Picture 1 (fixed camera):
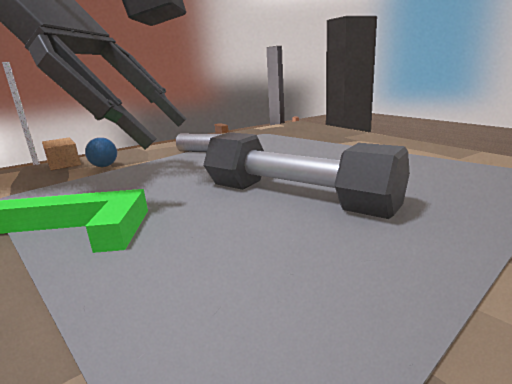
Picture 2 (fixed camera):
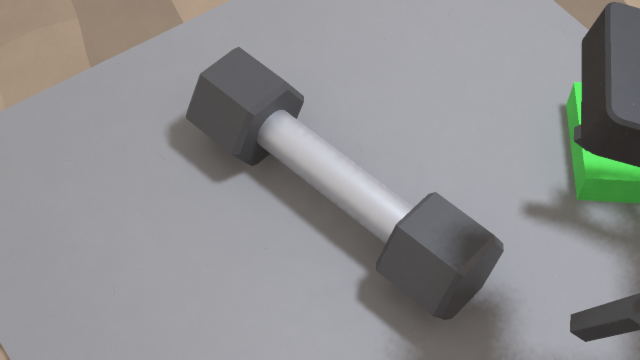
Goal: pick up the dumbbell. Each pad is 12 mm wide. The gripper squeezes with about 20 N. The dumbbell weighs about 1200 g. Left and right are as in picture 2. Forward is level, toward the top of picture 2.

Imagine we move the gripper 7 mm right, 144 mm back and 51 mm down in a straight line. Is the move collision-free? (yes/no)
no
